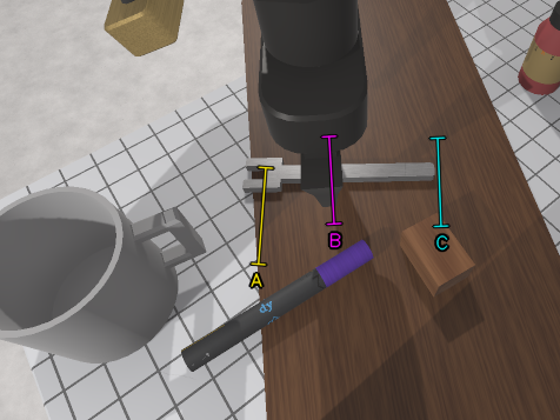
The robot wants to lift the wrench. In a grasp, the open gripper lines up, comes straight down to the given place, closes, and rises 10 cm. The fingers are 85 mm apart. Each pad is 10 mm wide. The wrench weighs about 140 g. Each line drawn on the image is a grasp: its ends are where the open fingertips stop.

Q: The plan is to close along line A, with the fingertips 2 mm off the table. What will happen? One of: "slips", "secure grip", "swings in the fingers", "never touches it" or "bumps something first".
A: bumps something first
